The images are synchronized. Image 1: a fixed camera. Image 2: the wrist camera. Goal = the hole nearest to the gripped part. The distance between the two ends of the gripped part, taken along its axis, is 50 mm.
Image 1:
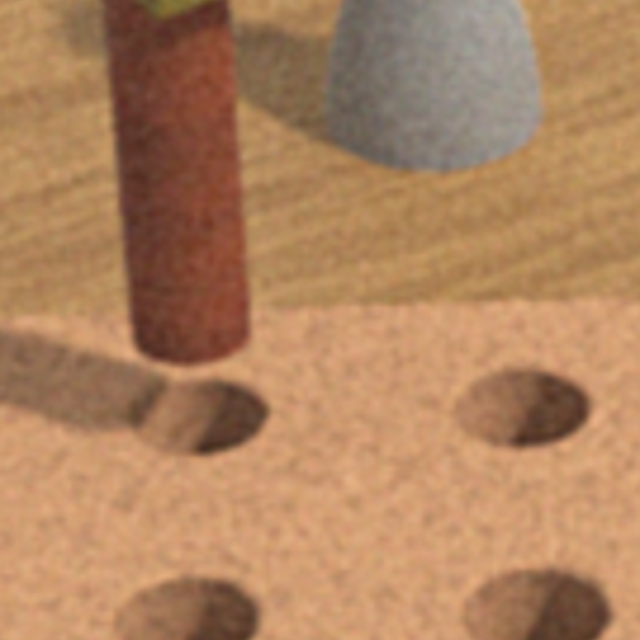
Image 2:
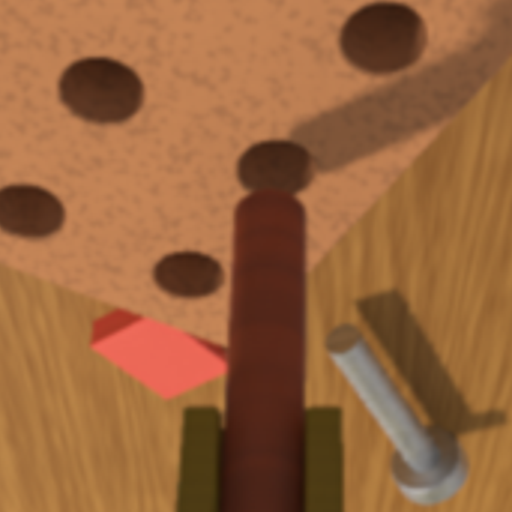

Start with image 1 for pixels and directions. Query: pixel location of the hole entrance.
(197, 413)

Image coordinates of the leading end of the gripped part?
(191, 331)

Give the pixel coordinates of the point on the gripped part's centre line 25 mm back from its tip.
(169, 46)

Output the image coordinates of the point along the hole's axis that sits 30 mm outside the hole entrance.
(171, 79)

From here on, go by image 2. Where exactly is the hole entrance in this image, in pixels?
(276, 170)

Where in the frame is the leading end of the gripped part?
(270, 215)

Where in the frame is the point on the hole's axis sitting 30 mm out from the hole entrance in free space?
(272, 354)

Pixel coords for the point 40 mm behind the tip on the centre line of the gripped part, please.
(262, 487)

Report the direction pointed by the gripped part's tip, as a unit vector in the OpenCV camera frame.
[0.00, -0.82, 0.58]

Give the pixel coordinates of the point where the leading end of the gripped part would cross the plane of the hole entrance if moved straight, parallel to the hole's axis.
(271, 168)

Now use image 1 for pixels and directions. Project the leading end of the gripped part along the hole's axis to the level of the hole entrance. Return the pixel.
(198, 419)

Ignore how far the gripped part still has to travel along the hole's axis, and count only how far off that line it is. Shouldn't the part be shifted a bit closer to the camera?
No

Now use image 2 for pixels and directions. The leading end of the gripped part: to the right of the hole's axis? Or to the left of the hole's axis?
Left

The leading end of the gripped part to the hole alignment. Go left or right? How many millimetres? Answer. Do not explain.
Right, 0.7 mm
